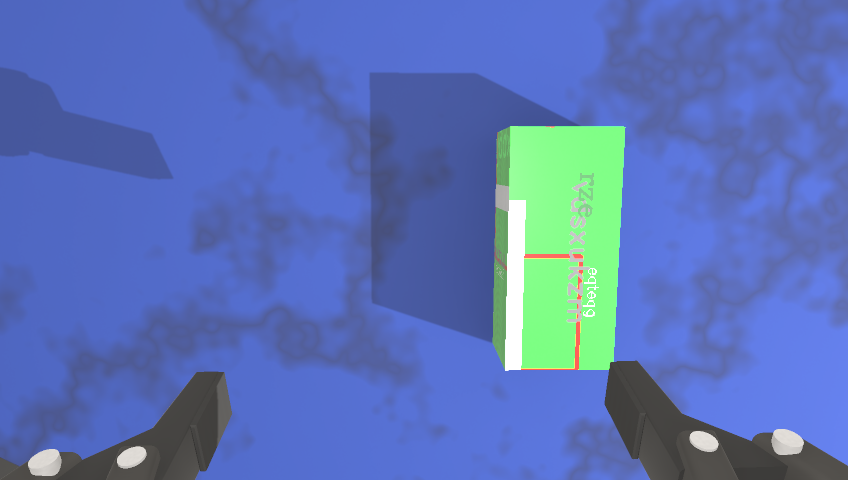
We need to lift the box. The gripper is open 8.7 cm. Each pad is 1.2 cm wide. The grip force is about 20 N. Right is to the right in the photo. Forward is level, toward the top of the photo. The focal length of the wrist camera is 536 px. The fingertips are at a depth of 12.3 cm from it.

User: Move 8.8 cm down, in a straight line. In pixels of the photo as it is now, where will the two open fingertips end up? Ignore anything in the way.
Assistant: [306, 300] and [526, 295]

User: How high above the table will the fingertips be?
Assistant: -1.0 cm

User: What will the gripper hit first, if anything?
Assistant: The box
